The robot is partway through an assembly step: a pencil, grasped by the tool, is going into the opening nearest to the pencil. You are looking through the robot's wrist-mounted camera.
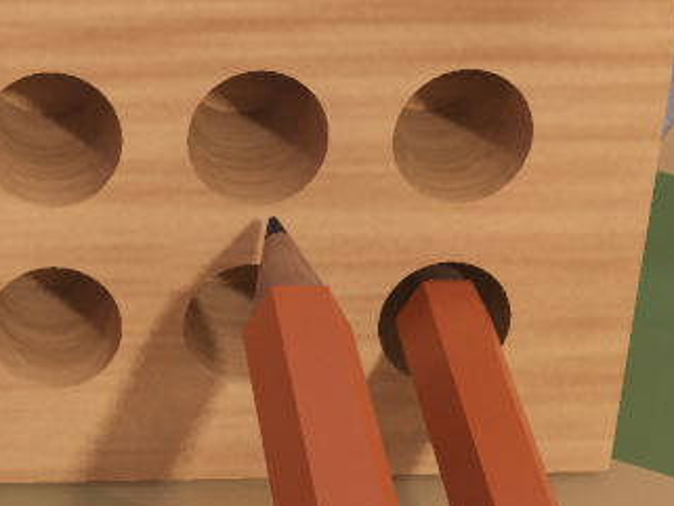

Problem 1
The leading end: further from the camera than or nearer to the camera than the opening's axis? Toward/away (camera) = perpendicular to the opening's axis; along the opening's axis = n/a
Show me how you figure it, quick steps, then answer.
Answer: Leading end at x=273, y=221, opening at x=258, y=139
Gap along the axis ≈ 4.3 mm
Pushed straight in, it lands at x=268, y=200
Its miss has a component of 61.0 px further from the camera
Scale that way ≈ 10.4 px/mm
Offset = 61.0 / 10.4 = 5.9 mm
Answer: further
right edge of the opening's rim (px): x=327, y=122
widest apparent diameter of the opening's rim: 143 px
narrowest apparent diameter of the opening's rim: 133 px
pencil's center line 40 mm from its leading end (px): x=325, y=455
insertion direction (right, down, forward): [-0.07, -0.63, 0.77]
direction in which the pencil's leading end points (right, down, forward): [-0.07, -0.63, 0.77]
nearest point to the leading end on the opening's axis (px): x=262, y=160
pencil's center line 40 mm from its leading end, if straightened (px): x=325, y=455
